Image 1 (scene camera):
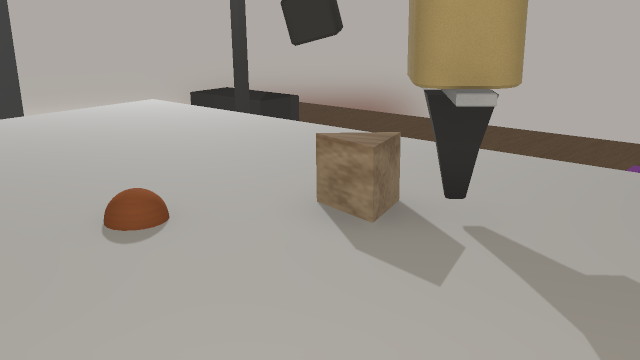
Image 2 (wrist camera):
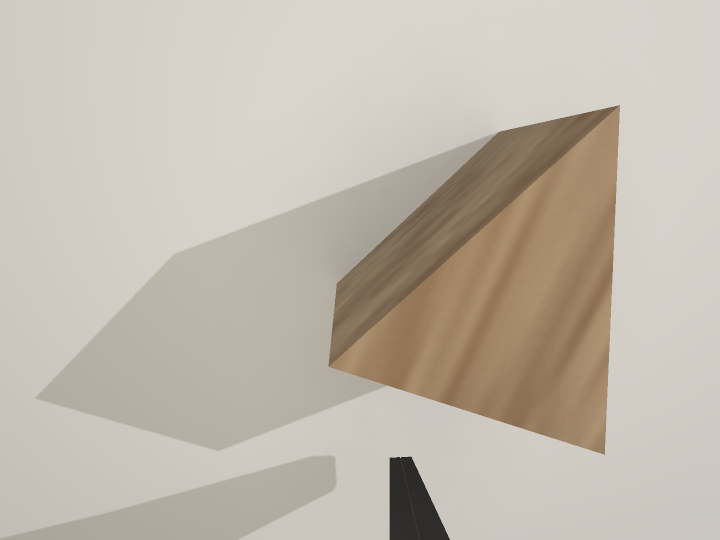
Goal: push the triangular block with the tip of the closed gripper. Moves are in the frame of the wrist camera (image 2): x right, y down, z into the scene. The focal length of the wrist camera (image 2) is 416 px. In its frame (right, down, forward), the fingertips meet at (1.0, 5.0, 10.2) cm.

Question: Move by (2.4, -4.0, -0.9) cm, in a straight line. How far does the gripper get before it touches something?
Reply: About 2.5 cm
